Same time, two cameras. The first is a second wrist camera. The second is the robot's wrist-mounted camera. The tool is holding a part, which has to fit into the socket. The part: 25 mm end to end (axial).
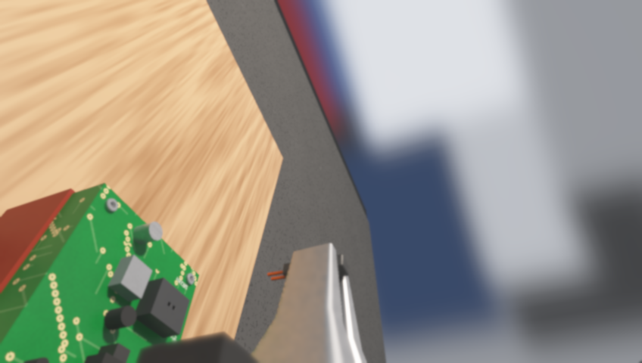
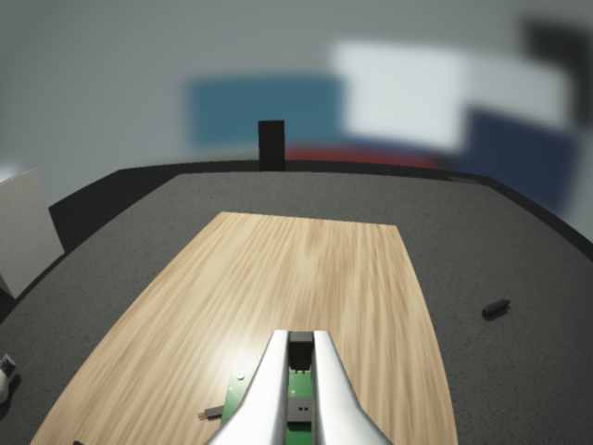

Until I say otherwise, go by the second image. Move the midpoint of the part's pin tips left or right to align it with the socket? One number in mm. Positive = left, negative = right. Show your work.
Tip at (299, 372), socket at (303, 409)
Gap along the axis ≈ 37.4 mm
Pushed straight in, it lands at (298, 406)
Its miss has a component of 5.1 px left
Scale that way ≈ 2.2 px/mm
Offset = 5.1 / 2.2 = 2.3 mm
Answer: -2.3
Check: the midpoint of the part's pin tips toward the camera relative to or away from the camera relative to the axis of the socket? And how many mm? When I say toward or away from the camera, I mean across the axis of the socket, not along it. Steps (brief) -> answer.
The second image: tip at (299, 372), socket at (303, 409)
The first image: tip at (269, 276), socket at (171, 306)
Let g be the gap along the axis, d the offset away from the second image's camera, and s the offset to the right in the second image
s ≈ -2.3 mm
In the second image it looks 12.8 mm out along the axis: 0.32 g + 0.95 d + 0.03 s = 12.8
In the first image it looks 28.8 mm out along the axis: 0.79 g + 0.39 d + 0.48 s = 28.8
Solving: g = 37.4 mm, d = 1.0 mm
Answer: away, 1.0 mm
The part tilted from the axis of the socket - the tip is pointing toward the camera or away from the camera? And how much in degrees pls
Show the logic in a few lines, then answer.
Tip at (299, 372)
20 mm back along its center line: (300, 345)
If it were straight, that would be at (301, 340)
The difference has a component of 4.3 px toward the camera
At about 2.91 px/mm, that's 4.3 / 2.91 = 1.5 mm
Its tail end leans asin(1.5 / 20) = 4° that way, so its tip points away from the camera
Answer: away, 4°
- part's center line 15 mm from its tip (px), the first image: (314, 269)
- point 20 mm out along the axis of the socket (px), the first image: (223, 294)
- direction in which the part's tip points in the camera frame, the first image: [-0.93, 0.21, 0.29]
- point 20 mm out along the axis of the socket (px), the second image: (304, 394)
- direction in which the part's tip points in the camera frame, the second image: [0.00, 0.86, 0.52]
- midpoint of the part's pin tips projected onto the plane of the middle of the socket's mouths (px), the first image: (168, 299)
